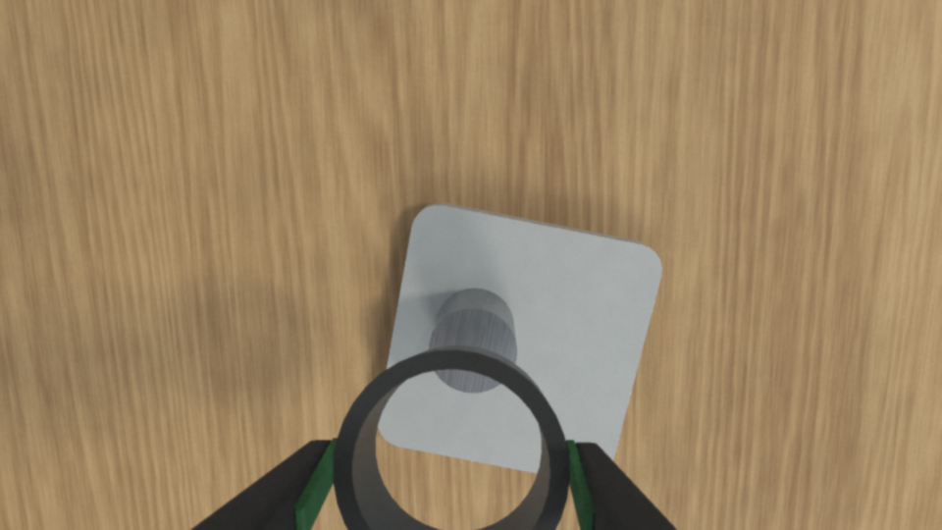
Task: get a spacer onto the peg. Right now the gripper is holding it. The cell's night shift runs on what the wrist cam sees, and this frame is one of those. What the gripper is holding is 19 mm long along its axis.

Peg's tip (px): x=472, y=351
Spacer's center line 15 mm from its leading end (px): x=452, y=464
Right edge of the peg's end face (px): x=516, y=355
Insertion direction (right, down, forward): [0.03, -0.20, 0.98]
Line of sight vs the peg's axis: 19 deg
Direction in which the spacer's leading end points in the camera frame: [0.04, 0.09, 1.00]
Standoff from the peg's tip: 52 mm
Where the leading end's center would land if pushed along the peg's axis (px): x=468, y=351

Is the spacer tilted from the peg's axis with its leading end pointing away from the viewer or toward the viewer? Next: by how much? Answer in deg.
Away, 16 deg

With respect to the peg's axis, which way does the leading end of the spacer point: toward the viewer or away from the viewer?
Away

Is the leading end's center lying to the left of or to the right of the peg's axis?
Left

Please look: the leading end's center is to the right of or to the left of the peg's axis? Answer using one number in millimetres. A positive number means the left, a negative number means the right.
+1
